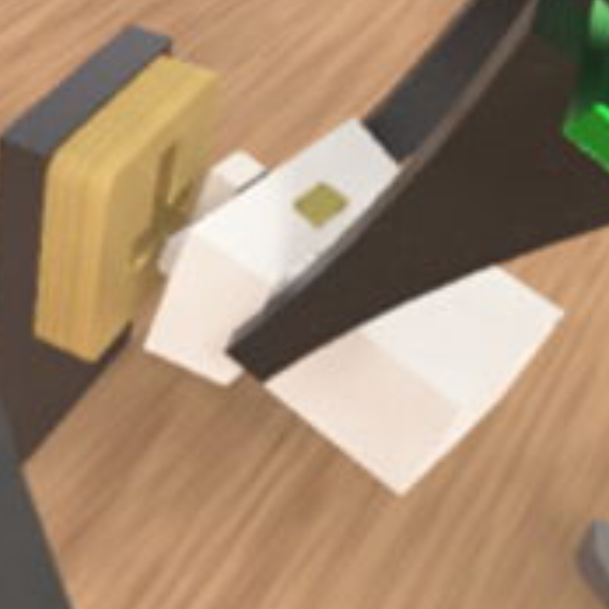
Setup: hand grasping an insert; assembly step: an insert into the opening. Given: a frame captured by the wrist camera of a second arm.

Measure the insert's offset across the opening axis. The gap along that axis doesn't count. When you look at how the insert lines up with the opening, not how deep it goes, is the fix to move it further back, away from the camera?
No
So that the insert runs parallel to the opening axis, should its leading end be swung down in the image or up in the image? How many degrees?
Down, 15°
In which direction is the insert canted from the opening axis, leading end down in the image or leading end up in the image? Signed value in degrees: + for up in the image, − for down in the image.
15
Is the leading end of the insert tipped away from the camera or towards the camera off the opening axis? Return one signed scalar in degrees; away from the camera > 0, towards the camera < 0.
3
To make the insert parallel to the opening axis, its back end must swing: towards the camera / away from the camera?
Away
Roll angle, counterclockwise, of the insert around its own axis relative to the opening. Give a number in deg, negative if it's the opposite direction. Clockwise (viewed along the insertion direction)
2
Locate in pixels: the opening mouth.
(164, 197)
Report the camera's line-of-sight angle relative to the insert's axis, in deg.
72°
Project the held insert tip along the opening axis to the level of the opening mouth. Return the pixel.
(183, 192)
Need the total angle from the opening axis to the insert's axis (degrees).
15°
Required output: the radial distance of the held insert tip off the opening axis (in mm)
11.5 mm
